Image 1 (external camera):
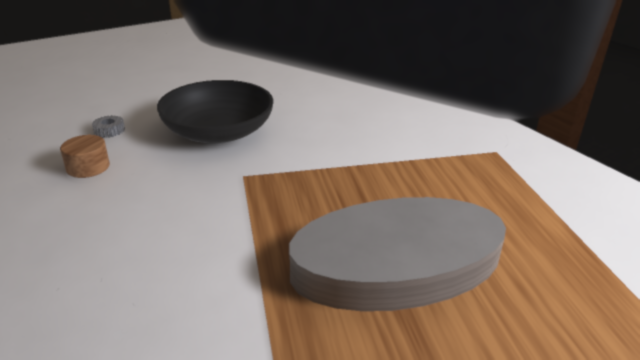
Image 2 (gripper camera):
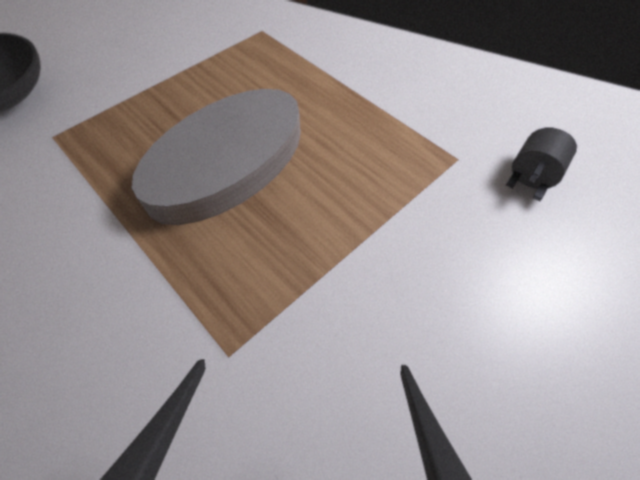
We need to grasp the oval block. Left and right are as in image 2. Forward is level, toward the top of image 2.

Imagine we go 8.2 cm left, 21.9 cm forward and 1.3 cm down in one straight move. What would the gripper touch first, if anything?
Nothing
